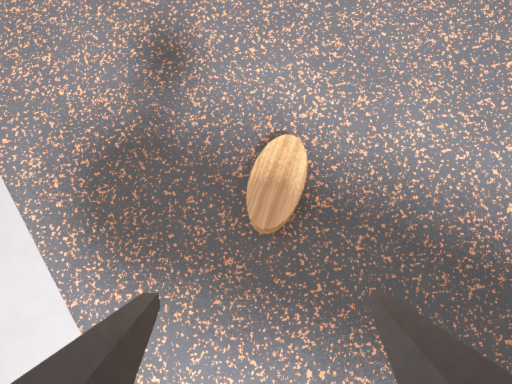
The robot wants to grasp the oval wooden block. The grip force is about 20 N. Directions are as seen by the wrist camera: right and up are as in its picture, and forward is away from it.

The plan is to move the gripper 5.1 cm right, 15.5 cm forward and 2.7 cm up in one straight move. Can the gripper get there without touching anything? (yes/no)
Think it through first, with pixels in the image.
Path of the gripper's tip: (264, 299) to (324, 205)
Height above the table: 14.9 cm to 0.6 cm
After 14.4 cm, a finger hits the oval wooden block at (263, 215).
Answer: no

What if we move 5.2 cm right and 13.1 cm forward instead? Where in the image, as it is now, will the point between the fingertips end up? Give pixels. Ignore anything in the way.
(331, 245)

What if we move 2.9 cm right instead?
(344, 299)

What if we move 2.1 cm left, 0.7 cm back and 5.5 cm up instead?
(201, 143)

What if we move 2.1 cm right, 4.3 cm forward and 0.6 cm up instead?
(305, 260)

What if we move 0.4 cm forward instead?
(263, 296)

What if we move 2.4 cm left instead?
(197, 299)
